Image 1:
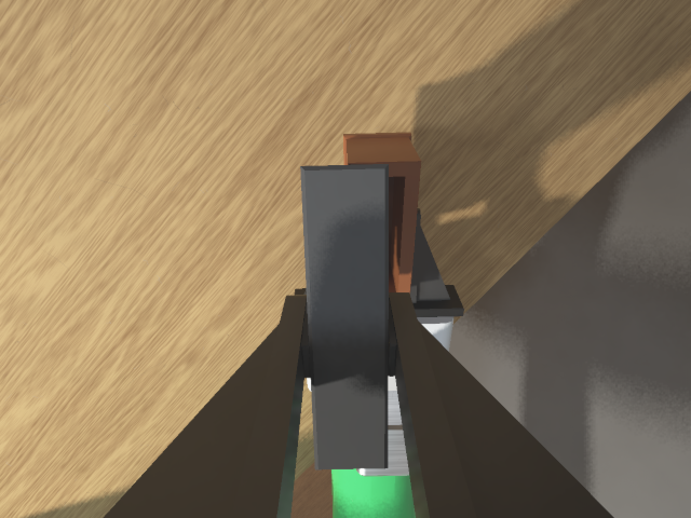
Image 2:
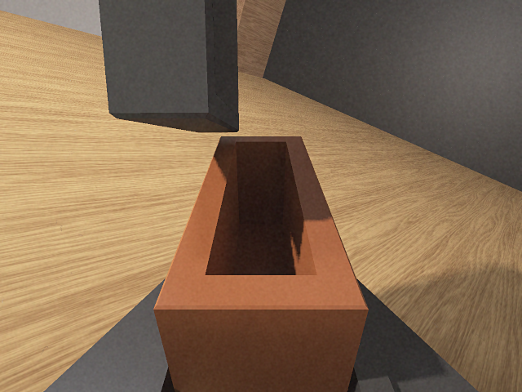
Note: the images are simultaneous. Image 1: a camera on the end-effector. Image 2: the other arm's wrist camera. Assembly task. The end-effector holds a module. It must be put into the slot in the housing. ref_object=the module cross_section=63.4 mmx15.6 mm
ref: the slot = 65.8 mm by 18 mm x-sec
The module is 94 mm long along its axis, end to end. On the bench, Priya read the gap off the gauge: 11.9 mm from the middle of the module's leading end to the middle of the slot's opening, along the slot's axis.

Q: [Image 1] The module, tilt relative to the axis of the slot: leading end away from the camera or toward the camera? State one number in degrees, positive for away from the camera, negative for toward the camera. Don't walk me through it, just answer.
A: 18.9

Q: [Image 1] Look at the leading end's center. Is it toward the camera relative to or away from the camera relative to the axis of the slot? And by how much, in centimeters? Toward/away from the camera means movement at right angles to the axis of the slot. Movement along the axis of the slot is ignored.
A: toward, 1.01 cm

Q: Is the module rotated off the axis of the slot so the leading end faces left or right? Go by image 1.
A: left

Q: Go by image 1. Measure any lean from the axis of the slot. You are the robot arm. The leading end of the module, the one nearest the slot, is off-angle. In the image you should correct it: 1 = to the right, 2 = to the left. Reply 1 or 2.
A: 1

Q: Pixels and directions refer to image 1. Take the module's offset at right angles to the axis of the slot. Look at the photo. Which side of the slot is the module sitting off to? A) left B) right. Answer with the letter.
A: A

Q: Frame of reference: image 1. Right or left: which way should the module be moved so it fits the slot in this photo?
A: right

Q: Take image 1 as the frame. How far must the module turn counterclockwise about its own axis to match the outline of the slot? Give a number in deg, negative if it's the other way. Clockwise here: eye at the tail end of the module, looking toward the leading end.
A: 0.1

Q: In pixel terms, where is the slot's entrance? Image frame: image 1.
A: (381, 244)

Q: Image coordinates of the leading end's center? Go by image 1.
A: (347, 242)

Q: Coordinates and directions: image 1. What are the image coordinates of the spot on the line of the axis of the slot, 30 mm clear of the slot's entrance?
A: (388, 282)

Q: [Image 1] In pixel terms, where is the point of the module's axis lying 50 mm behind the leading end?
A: (347, 273)

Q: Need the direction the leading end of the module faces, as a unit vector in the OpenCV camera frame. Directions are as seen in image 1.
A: [0.00, -0.23, 0.97]

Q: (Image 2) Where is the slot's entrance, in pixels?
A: (260, 183)

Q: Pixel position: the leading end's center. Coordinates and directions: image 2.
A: (200, 128)

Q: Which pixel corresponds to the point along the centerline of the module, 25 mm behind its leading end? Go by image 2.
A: (196, 25)

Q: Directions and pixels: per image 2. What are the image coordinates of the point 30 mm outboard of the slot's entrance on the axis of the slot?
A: (260, 54)

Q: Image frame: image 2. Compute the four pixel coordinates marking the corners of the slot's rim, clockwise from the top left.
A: (235, 141), (286, 141), (316, 275), (205, 275)

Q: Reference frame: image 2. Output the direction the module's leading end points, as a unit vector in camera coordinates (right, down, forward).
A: [0.00, 0.98, 0.18]

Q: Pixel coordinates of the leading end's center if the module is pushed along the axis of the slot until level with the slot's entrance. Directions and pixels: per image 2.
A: (204, 169)

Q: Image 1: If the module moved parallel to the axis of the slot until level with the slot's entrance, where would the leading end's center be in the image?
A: (347, 229)

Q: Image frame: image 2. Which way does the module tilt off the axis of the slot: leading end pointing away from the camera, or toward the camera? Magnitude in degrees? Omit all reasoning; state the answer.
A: toward, 18.9 degrees
